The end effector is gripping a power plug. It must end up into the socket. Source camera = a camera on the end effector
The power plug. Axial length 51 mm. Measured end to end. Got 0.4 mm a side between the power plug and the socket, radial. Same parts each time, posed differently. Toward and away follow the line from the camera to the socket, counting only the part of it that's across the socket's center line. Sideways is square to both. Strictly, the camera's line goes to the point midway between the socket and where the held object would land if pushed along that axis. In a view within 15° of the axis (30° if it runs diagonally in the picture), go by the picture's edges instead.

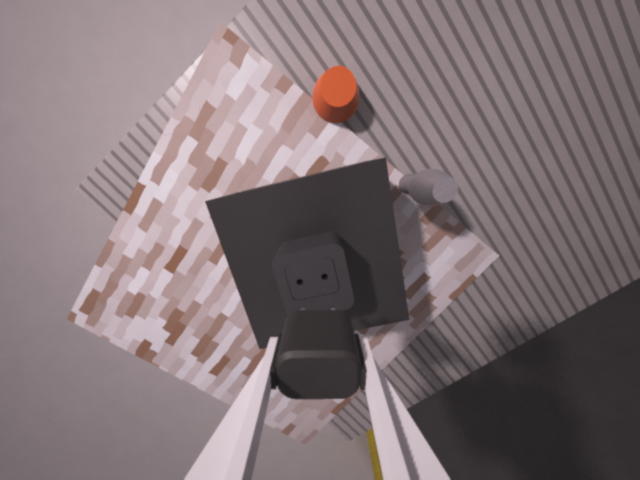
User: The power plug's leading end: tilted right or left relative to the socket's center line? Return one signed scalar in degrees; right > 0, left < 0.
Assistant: 0

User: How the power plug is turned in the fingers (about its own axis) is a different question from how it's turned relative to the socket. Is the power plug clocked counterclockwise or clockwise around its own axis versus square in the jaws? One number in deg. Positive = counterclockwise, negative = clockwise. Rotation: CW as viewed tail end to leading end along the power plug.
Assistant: +1

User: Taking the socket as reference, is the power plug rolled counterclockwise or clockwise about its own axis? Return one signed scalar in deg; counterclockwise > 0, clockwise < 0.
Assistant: -13

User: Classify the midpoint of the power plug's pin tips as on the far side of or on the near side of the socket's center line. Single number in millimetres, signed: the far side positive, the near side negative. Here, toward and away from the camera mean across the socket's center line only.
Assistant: +7.2
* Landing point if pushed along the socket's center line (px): [319, 288]
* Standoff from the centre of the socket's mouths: 29.0 mm

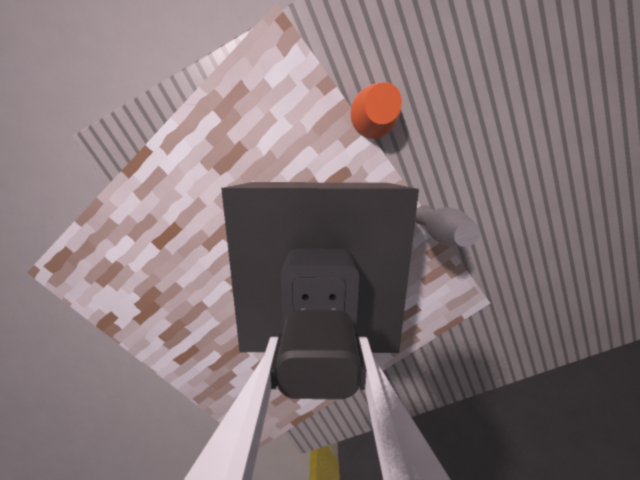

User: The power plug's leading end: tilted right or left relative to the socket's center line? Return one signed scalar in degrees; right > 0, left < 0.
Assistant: 0

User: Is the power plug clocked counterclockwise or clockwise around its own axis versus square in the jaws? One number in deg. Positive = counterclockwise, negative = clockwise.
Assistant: 0

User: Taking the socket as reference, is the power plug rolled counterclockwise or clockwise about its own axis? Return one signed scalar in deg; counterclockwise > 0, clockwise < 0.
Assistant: 0

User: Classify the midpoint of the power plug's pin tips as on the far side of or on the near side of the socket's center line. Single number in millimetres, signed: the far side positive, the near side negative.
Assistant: 0.0
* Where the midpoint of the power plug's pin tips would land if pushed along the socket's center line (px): [318, 297]
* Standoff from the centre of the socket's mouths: 16.5 mm

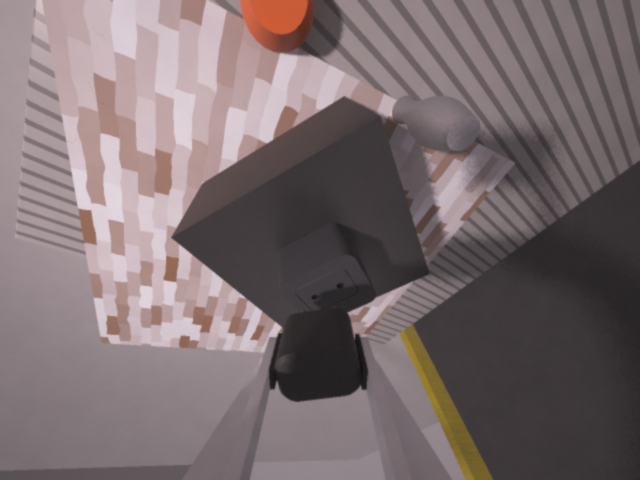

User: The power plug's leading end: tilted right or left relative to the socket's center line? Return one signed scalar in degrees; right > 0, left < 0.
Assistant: +5

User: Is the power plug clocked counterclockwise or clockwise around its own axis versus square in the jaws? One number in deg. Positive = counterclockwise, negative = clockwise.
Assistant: +9

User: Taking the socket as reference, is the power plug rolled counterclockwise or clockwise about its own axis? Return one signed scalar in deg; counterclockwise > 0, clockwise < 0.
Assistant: -20

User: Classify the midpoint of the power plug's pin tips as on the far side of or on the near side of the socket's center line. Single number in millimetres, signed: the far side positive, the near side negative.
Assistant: +2.1
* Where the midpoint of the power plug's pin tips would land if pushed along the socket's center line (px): [316, 295]
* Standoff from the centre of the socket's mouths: 11.8 mm

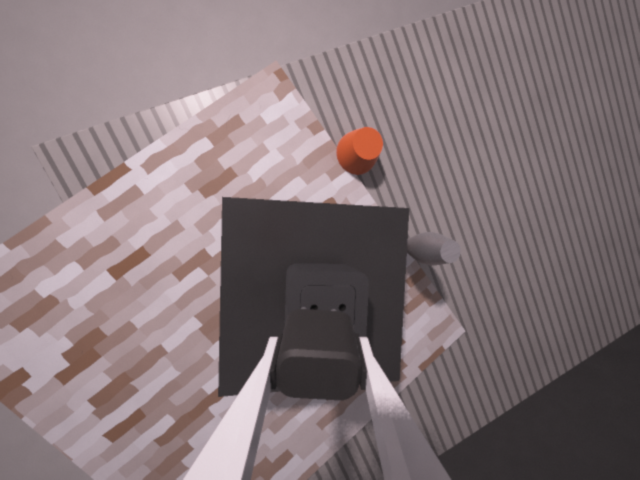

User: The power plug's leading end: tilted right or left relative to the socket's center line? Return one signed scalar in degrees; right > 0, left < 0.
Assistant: +16

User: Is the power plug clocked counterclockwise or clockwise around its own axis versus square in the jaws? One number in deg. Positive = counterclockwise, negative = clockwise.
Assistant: -4

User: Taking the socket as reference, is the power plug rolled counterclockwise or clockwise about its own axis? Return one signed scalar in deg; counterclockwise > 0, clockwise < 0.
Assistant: -1

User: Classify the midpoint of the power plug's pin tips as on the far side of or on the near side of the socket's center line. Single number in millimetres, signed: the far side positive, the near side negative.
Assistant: -3.5
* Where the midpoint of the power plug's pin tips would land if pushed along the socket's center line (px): [317, 308]
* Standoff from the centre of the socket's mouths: 4.0 mm

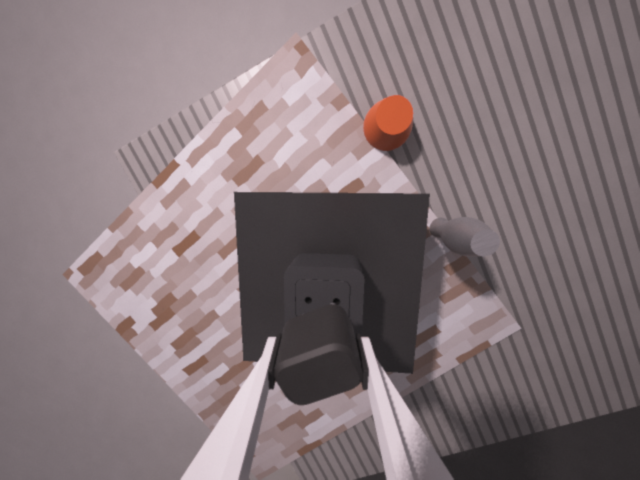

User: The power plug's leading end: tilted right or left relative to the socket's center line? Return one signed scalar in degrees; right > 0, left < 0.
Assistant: -6

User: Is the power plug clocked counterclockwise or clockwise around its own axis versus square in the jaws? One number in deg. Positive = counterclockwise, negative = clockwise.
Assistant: +24

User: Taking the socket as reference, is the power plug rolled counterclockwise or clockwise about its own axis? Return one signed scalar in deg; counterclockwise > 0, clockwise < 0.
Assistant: +24

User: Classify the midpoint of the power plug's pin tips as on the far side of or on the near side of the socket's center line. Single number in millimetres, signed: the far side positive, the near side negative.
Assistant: +2.0
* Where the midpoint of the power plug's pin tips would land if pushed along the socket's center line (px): [320, 303]
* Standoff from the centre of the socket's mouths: 10.3 mm
